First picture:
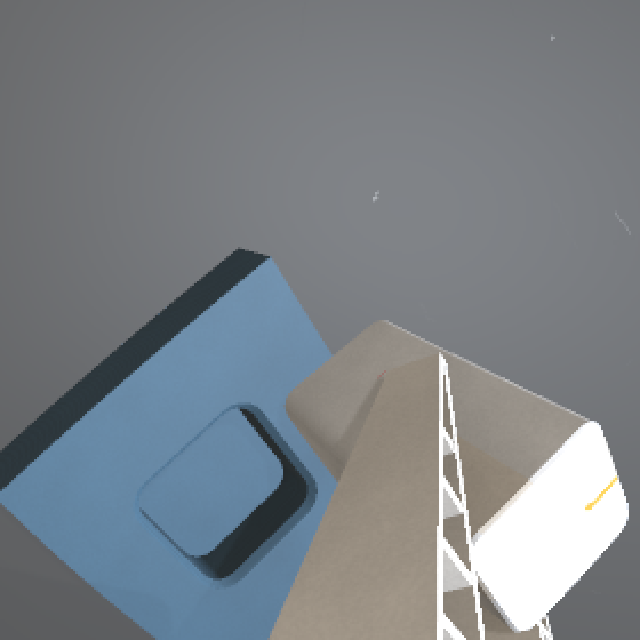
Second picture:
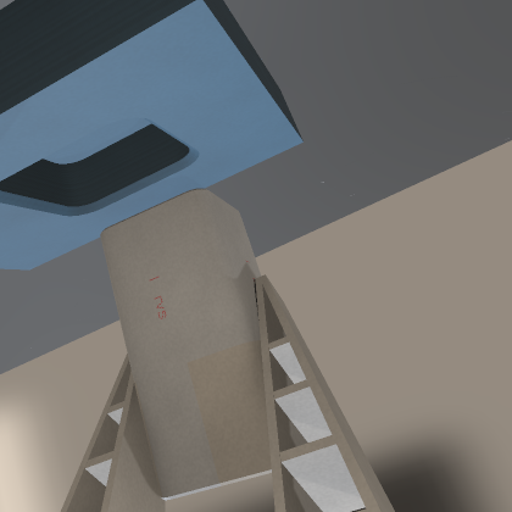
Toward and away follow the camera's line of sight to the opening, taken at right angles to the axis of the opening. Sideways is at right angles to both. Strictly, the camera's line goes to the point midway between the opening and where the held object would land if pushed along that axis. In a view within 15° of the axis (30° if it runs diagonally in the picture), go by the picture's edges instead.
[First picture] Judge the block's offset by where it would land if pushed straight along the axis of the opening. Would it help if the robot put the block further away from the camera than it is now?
No
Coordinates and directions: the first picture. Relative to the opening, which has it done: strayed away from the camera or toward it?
away
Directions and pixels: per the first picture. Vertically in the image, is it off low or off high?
High
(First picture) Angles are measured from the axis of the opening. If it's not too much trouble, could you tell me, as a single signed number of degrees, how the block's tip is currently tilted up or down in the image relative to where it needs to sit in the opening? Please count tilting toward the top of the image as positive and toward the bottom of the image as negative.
+6°
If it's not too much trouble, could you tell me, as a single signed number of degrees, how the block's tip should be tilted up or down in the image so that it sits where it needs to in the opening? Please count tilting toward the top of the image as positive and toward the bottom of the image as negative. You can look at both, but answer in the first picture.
-6°
